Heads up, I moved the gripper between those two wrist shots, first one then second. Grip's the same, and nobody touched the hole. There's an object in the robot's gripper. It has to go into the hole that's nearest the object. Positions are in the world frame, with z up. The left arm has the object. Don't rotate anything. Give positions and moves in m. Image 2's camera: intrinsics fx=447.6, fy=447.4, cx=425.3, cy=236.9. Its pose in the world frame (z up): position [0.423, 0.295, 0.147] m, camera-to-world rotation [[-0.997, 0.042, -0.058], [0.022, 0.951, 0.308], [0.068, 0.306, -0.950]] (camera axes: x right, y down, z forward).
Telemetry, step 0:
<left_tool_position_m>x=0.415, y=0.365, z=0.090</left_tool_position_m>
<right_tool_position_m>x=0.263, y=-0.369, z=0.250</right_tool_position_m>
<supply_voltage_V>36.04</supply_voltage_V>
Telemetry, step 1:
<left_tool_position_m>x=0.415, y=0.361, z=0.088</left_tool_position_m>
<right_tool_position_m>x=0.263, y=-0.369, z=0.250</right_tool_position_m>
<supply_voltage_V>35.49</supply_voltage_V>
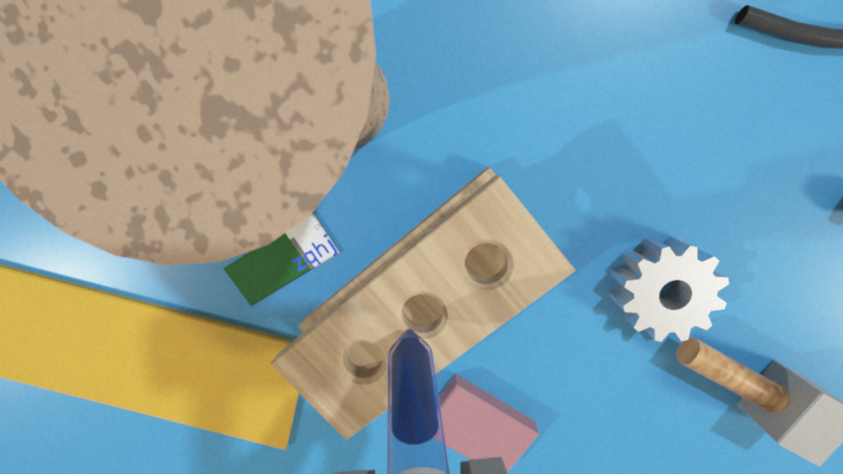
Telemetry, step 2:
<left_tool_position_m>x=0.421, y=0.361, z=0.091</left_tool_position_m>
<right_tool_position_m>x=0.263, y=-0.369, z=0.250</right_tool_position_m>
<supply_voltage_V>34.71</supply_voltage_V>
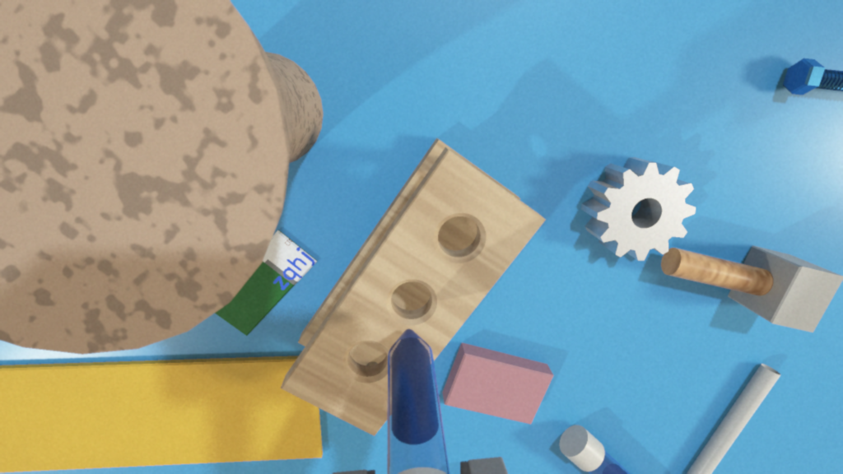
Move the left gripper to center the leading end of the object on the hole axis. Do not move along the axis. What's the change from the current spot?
x=-0.001, y=-0.004, z=0.000
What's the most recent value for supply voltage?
34.71 V
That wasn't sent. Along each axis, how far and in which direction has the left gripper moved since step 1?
x=0.006, y=0.000, z=0.003
